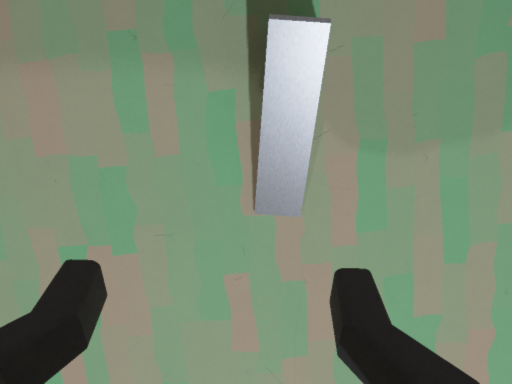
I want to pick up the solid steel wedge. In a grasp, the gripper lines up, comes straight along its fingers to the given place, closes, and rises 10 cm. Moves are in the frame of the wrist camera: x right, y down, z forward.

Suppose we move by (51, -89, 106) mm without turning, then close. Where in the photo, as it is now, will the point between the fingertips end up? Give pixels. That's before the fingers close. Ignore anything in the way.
(338, 61)

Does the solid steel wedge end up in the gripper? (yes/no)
no
